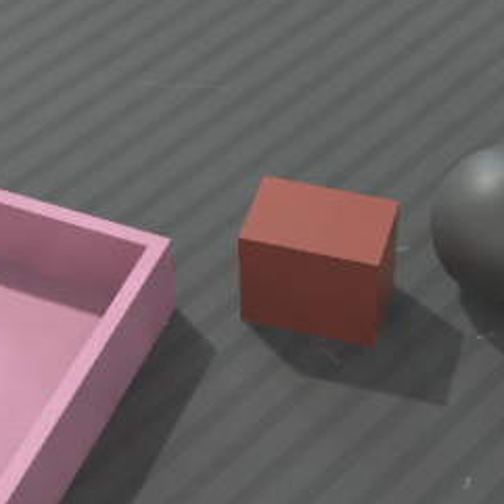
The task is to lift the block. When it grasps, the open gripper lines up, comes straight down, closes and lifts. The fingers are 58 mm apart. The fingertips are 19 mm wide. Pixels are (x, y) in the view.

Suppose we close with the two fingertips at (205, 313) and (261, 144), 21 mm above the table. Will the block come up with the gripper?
Yes.
